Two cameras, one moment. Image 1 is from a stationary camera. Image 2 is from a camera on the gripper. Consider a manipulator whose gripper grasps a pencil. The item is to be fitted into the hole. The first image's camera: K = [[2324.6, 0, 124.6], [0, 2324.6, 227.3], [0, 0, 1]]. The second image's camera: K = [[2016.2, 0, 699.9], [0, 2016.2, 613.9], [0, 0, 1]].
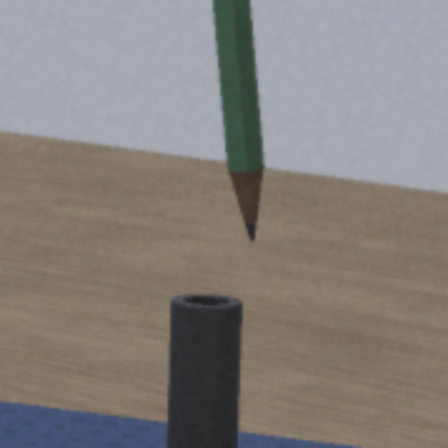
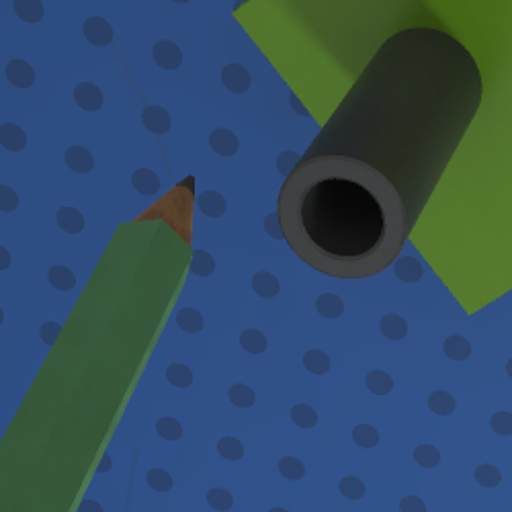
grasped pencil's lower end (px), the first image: [252, 241]
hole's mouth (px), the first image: [206, 300]
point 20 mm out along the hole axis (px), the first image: [209, 208]
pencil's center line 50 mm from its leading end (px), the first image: [232, 14]
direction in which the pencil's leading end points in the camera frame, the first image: [0.10, 0.98, 0.19]
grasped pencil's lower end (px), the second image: [190, 178]
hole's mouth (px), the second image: [341, 219]
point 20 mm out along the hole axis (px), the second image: [296, 290]
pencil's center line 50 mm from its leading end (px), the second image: [56, 441]
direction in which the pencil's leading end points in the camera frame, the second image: [0.06, -0.65, 0.76]
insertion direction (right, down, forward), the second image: [0.10, -0.55, 0.83]
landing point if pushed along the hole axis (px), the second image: [220, 143]
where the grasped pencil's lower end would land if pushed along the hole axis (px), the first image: [250, 290]
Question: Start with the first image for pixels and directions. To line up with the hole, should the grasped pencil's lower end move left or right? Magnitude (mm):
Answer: left, 9 mm
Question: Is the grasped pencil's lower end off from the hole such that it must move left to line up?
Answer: yes
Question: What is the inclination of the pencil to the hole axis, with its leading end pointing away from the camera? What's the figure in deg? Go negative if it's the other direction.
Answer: 2
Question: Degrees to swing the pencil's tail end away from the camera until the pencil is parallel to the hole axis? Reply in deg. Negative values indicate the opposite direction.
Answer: 2
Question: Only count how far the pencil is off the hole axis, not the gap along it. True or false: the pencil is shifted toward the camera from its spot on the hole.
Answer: False
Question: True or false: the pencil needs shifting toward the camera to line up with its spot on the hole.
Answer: True
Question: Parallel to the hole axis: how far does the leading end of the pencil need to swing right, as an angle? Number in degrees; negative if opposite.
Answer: -7
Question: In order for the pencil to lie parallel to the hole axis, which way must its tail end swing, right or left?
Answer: right
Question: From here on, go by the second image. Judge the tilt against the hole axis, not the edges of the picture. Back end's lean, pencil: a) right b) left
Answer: a
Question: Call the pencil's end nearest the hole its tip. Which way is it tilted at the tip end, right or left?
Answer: left
